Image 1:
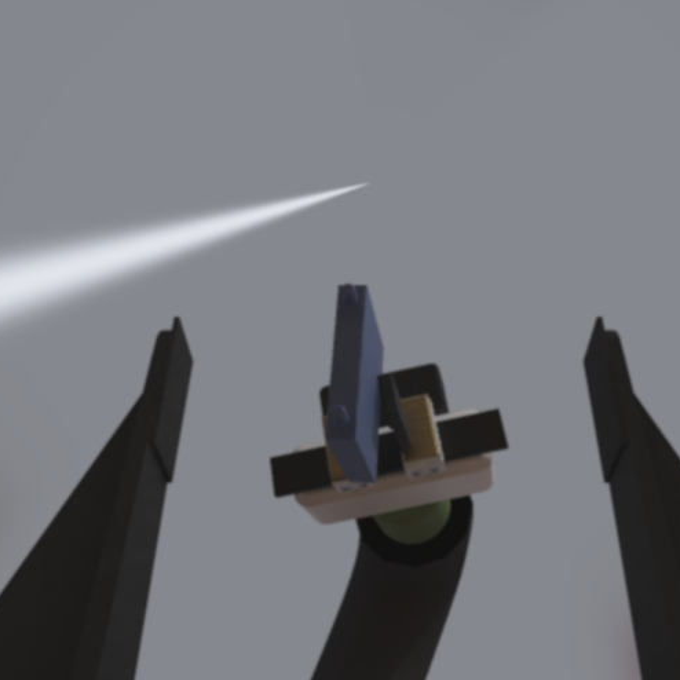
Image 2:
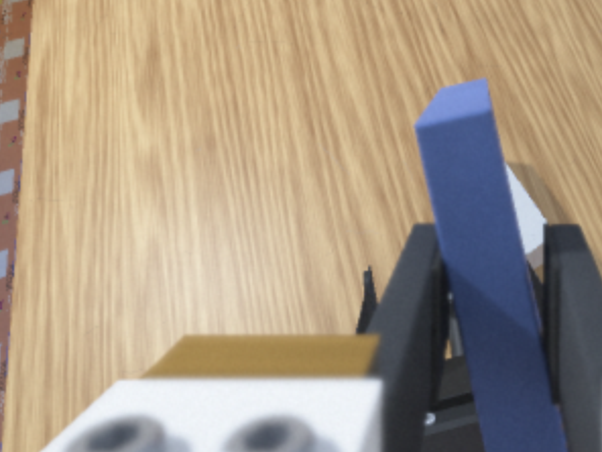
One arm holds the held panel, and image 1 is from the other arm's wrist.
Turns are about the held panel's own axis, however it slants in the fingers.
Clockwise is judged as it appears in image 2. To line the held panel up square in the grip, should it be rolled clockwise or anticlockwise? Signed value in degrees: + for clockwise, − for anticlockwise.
13.4
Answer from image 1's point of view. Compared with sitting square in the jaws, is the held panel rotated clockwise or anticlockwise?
clockwise
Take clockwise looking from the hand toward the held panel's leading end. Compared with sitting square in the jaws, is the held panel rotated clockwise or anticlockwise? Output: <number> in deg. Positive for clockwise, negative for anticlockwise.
-13.4
